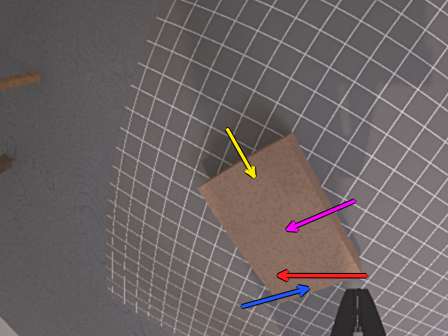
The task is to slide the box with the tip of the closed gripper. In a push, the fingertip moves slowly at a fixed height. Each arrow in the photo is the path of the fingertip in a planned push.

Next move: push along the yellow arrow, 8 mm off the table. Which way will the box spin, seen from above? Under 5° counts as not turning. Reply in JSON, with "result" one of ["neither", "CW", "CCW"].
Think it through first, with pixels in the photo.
The push goes from (227, 129) to (253, 176).
In the photo, it goes mostly down.
The center of mass is at (282, 227).
The push's line passes through the center of mass.
Pushing down, through the center of mass, slides it with almost no turn.
Answer: {"result": "neither"}
